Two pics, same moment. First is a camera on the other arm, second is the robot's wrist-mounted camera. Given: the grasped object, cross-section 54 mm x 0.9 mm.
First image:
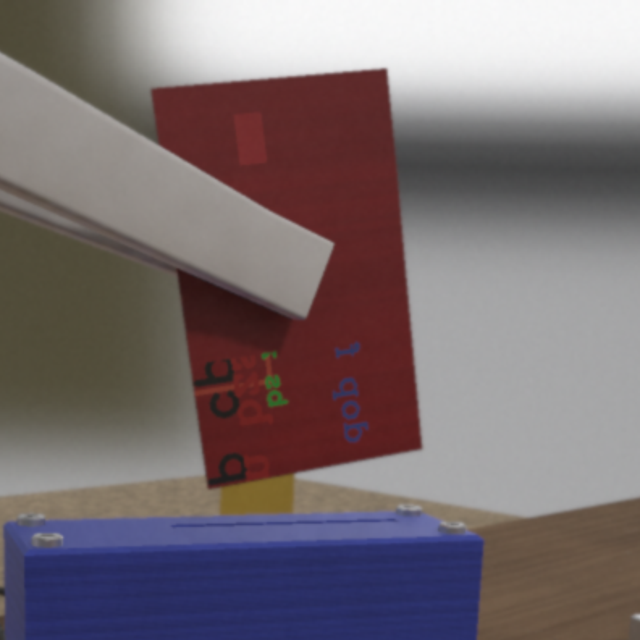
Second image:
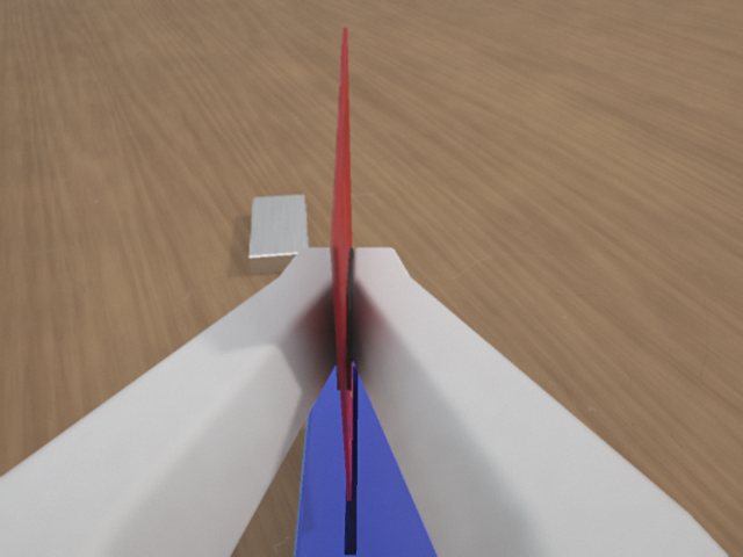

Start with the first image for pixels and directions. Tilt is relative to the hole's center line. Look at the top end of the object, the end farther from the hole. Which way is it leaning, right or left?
Left
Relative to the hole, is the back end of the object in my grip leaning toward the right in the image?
No
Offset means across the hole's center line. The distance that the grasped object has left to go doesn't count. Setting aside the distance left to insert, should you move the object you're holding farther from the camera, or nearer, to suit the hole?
Nearer
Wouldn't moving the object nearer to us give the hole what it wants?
Yes
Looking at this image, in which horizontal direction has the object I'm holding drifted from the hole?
To the right.
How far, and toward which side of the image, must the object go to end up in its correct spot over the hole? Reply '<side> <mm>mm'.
left 6.7mm
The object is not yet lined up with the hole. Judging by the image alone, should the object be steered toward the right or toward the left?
Toward the left
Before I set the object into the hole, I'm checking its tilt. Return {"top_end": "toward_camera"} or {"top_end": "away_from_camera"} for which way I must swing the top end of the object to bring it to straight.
{"top_end": "away_from_camera"}
